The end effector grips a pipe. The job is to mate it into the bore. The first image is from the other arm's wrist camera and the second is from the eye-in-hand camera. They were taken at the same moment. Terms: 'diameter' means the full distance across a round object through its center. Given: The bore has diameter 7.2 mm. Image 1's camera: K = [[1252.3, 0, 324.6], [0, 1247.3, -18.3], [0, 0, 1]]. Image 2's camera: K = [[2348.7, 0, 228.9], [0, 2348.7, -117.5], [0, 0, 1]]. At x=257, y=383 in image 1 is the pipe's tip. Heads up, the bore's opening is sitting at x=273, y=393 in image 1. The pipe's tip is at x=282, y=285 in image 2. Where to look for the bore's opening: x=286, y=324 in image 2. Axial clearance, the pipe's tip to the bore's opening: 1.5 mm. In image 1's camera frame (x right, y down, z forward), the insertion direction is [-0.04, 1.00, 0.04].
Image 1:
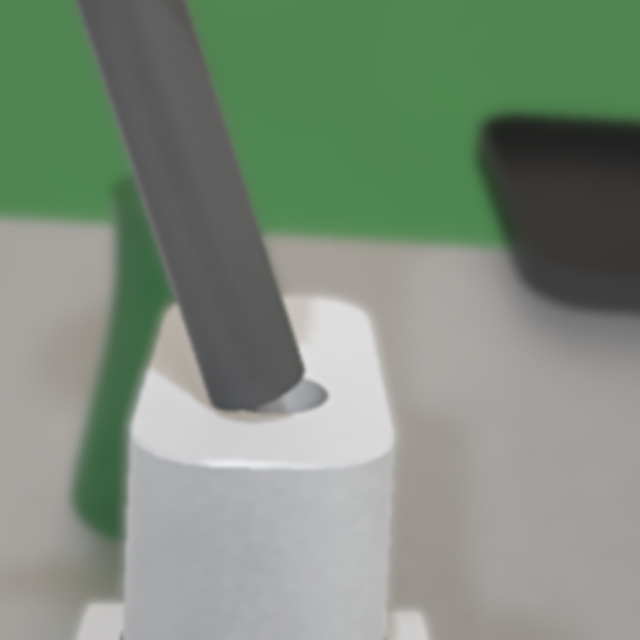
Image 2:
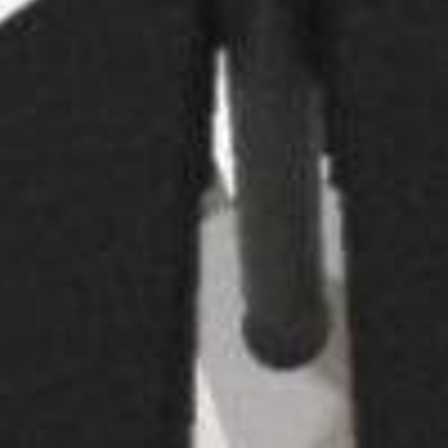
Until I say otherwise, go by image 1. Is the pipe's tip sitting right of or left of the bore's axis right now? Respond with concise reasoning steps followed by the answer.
Tip at x=257, y=383, bore at x=273, y=393
Gap along the axis ≈ 1.5 mm
Pushed straight in, it lands at x=256, y=406
Its miss has a component of 16.4 px left
Scale that way ≈ 15.56 px/mm
Offset = 16.4 / 15.56 = 1.1 mm
=> left

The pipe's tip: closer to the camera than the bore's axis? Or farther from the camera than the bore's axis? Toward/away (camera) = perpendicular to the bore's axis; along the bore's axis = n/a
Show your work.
Image 1: tip at x=257, y=383, bore at x=273, y=393
Image 2: tip at x=282, y=285, bore at x=286, y=324
Let g be the gap along the axis, d the offset away from image 1's camera, and s the offset to the right in image 1
s ≈ -1.1 mm
In image 1 it looks 0.5 mm out along the axis: 0.93 g + 0.36 d = 0.5
In image 2 it looks 2.0 mm out along the axis: 0.39 g - 0.79 d + 0.48 s = 2.0
Solving: g = 1.5 mm, d = -2.5 mm
=> closer

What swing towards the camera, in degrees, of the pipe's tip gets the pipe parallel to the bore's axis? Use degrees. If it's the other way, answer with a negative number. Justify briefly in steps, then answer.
If it were straight, the pipe would be seen about 70° from end-on
It's seen about 66° from end-on
Its back end leans 70 - 66 = 4° closer to the camera, so its tip points farther from the camera
=> 4

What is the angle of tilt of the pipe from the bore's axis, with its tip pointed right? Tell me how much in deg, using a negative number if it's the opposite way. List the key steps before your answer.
Tip at x=257, y=383
20 mm back along its center line: x=160, y=89
If it were straight, that would be at x=270, y=70
The difference has a component of 108.0 px left
At about 16.21 px/mm, that's 108.0 / 16.21 = 6.7 mm
Its back end leans asin(6.7 / 20) = 20° that way, so its tip points right
=> 20
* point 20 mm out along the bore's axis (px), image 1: x=286, y=89
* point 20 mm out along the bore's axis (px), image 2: x=195, y=256
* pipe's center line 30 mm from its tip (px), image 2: x=272, y=81
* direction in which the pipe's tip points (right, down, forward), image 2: [0.04, 0.59, 0.81]
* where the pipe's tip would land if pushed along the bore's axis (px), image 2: x=288, y=290
